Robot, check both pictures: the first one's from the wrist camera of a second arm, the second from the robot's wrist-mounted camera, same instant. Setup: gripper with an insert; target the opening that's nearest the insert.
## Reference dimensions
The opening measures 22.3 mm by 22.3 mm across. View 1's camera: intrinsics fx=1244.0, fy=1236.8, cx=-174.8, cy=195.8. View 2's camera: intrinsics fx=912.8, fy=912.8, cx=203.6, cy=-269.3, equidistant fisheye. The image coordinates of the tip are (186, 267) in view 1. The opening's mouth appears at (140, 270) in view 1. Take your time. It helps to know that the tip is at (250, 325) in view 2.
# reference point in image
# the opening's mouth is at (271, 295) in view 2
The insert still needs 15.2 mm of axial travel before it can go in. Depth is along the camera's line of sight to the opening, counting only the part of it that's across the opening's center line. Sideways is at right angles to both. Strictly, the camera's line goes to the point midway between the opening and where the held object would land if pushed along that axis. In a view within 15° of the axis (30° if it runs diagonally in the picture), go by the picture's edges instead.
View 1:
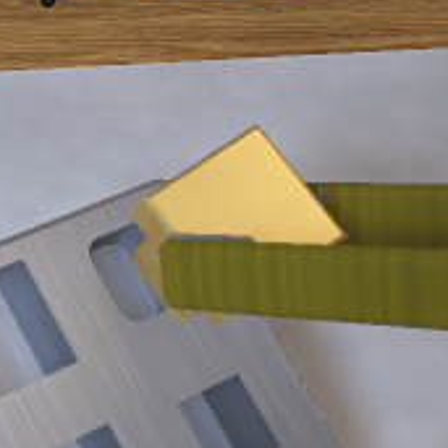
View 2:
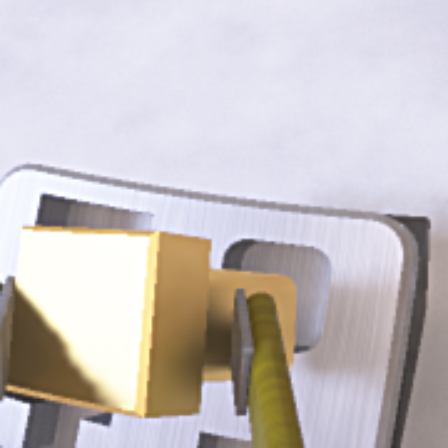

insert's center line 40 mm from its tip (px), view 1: (237, 223)
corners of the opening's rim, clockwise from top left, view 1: (81, 244), (152, 214), (199, 295), (128, 328)
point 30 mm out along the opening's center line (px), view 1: (210, 222)
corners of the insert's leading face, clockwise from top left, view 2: (212, 276), (295, 278), (291, 375), (206, 368)
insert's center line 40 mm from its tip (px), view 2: (100, 318)
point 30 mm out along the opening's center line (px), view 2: (233, 299)
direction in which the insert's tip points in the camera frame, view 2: [0.59, 0.51, 0.63]
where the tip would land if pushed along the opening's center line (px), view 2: (268, 321)
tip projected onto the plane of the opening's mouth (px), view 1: (152, 289)

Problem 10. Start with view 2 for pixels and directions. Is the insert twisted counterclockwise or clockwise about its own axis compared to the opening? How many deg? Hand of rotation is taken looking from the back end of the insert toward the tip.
counterclockwise, 7°

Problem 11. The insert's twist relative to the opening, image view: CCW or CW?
CCW

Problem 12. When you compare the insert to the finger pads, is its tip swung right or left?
right

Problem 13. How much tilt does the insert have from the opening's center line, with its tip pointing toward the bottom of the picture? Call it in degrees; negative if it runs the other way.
3

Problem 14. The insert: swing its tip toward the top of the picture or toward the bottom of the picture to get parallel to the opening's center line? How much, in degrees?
up, 3°

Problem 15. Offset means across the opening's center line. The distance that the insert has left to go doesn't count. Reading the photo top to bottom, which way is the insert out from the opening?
Toward the bottom

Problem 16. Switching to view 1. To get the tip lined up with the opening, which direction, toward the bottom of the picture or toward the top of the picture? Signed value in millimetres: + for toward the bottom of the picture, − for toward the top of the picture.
-5.3

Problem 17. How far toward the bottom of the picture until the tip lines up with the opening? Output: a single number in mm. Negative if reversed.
-5.3
